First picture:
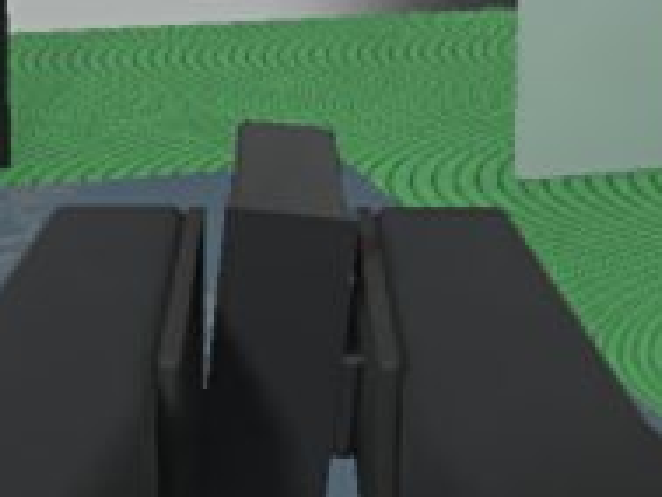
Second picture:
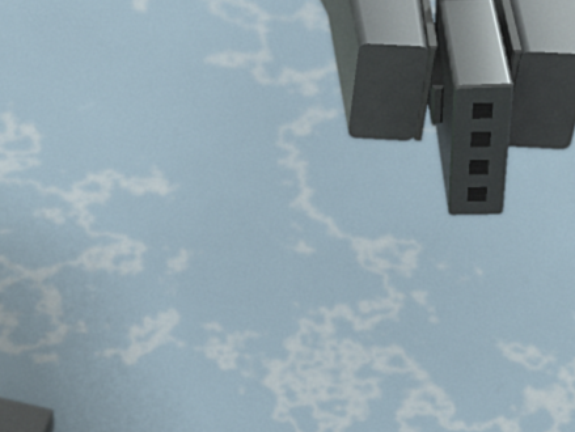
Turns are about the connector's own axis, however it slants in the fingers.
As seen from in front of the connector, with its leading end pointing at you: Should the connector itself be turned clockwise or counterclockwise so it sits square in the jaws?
Clockwise

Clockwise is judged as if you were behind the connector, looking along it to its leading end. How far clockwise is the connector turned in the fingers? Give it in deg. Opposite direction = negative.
6
